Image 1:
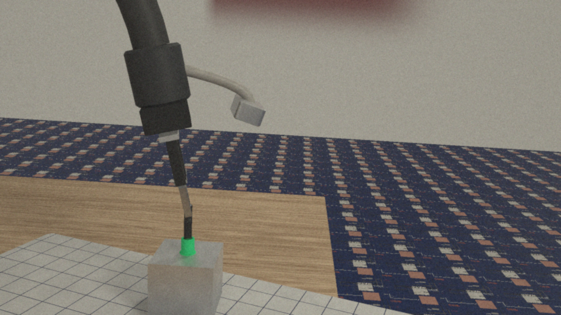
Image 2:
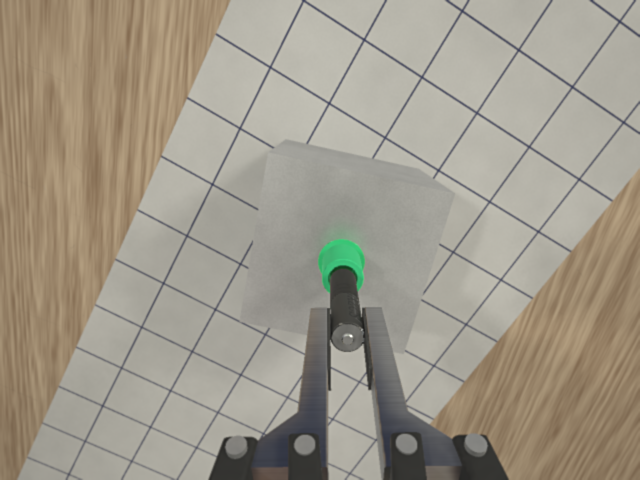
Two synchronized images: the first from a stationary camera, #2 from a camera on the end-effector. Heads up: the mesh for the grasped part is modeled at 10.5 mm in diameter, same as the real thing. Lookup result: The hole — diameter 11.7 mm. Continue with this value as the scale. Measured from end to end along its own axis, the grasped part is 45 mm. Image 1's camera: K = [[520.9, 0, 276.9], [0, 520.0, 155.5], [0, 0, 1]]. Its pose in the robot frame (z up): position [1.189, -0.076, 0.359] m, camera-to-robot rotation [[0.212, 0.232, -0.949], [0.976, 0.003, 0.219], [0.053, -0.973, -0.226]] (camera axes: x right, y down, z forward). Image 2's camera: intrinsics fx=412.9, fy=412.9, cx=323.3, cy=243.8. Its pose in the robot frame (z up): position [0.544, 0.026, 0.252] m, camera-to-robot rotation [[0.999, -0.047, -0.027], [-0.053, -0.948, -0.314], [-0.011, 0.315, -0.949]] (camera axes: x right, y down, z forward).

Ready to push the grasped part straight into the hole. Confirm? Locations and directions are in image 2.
Yes. It's lined up and straight, so push it straight in.
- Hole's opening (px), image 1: (187, 238)
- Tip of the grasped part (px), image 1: (187, 237)
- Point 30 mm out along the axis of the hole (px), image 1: (188, 216)
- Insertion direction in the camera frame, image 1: [-0.05, 0.97, 0.23]
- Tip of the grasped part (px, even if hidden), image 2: (342, 280)
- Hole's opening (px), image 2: (342, 278)
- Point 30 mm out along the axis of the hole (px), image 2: (345, 313)
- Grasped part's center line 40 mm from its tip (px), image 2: (347, 331)
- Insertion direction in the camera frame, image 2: [0.01, -0.32, 0.95]
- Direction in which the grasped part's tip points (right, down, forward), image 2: [0.01, -0.31, 0.95]
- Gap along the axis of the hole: 1 mm
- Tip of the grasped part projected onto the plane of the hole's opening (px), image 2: (342, 279)
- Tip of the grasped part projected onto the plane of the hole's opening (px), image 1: (187, 238)
